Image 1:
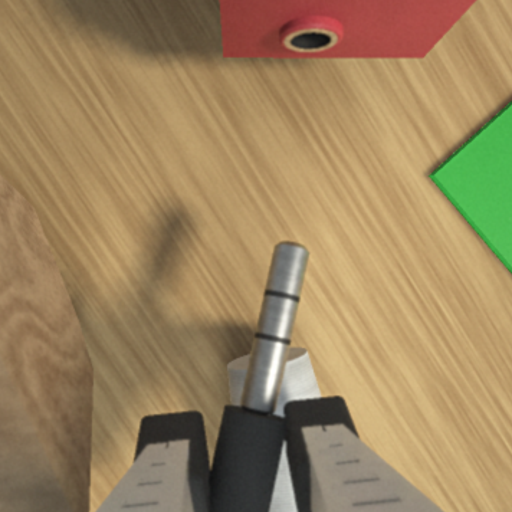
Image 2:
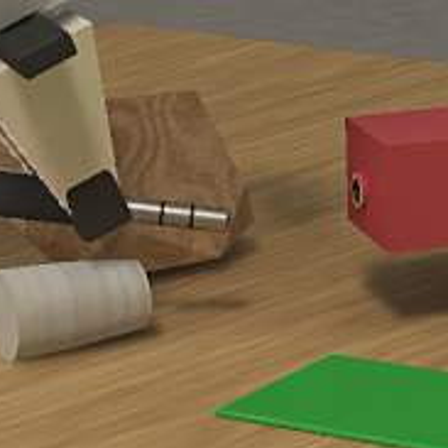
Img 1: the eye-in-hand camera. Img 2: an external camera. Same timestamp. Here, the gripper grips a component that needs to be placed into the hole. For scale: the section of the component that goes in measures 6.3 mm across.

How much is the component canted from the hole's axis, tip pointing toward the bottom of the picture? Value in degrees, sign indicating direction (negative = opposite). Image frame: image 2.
13
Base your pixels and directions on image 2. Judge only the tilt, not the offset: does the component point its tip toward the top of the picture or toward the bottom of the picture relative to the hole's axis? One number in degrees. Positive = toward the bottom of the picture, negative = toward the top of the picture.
13
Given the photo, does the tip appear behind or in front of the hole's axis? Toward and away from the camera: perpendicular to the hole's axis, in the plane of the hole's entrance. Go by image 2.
behind
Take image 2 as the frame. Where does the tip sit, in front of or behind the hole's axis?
behind
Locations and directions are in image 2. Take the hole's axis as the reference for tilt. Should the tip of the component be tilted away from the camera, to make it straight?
Yes
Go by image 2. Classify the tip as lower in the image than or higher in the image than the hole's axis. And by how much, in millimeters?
4.1 mm lower
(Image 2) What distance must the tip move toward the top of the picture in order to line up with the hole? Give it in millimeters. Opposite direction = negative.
4.1
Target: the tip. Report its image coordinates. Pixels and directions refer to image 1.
(293, 244)
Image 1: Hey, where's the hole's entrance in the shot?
(310, 40)
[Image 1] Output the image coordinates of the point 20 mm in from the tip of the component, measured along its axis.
(268, 355)
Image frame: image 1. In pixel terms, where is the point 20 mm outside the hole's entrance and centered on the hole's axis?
(309, 168)
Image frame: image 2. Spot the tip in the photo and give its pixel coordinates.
(229, 221)
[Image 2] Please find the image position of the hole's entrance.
(356, 191)
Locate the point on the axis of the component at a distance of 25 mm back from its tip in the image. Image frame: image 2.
(130, 209)
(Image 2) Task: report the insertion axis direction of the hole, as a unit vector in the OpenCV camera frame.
[0.98, -0.12, 0.15]
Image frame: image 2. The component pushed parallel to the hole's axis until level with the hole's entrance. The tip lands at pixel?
(354, 207)
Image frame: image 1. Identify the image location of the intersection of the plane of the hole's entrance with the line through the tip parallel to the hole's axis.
(294, 52)
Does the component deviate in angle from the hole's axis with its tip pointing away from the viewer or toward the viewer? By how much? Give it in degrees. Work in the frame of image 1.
11 deg away
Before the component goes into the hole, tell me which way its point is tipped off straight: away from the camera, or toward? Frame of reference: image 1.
Away
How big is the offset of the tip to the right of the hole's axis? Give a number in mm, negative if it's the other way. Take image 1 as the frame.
-2.7
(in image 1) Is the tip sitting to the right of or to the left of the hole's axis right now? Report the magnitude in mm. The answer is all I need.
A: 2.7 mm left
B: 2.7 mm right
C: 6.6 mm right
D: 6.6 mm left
A
